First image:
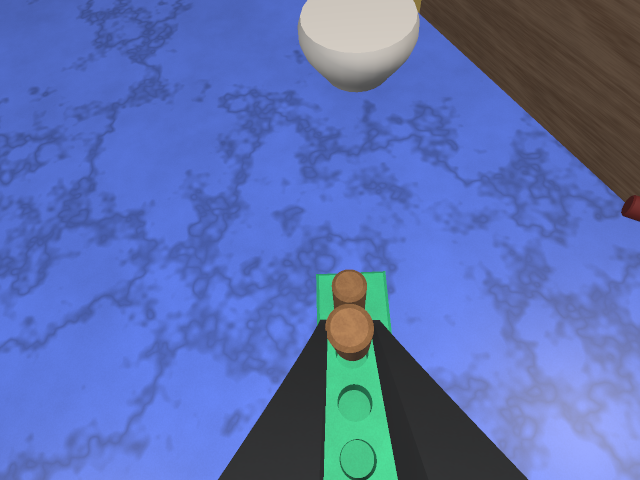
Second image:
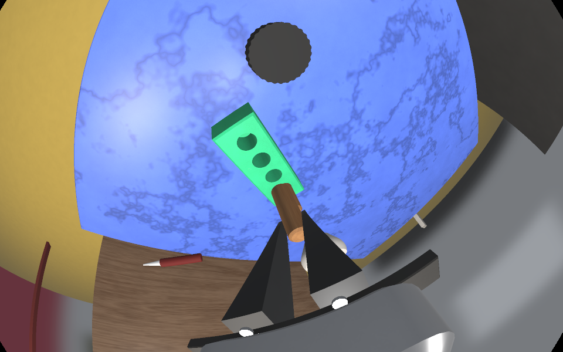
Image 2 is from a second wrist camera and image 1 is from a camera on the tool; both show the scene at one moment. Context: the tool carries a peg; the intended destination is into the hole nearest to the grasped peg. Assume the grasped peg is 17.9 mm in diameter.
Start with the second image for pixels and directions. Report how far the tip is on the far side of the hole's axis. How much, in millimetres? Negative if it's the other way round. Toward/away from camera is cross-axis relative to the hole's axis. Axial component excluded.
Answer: 0

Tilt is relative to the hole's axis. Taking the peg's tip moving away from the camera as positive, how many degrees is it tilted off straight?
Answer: 8°

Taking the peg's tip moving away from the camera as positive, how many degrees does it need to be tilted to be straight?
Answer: -8°
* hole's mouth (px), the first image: [352, 351]
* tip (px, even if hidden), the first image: [352, 342]
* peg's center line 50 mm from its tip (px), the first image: [349, 330]
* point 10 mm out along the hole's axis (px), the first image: [352, 347]
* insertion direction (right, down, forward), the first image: [0.07, 0.46, 0.88]
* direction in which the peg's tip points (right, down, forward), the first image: [0.09, 0.34, 0.94]
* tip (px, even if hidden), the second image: [279, 189]
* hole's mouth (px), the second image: [273, 175]
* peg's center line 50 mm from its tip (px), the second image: [296, 227]
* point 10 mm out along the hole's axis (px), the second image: [276, 182]
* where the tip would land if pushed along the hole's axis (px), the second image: [273, 175]
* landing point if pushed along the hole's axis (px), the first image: [352, 351]
